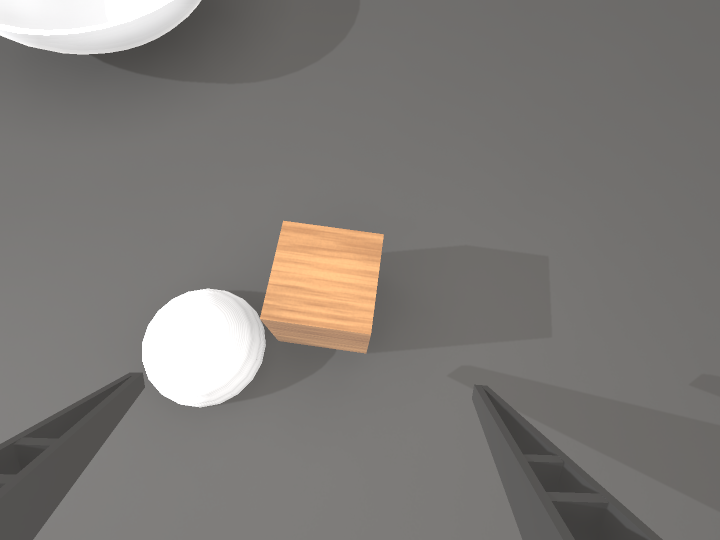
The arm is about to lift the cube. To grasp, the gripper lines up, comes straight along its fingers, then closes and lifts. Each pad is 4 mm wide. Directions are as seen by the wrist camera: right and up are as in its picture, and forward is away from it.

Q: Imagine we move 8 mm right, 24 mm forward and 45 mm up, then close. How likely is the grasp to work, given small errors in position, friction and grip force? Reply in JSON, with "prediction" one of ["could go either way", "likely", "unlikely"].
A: {"prediction": "unlikely"}

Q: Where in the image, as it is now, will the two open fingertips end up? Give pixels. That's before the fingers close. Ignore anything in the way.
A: (214, 211) and (477, 222)

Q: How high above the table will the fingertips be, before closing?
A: 37 mm

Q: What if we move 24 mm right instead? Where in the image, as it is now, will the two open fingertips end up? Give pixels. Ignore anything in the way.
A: (241, 380) and (569, 391)

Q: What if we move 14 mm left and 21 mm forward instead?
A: (134, 359) and (405, 369)
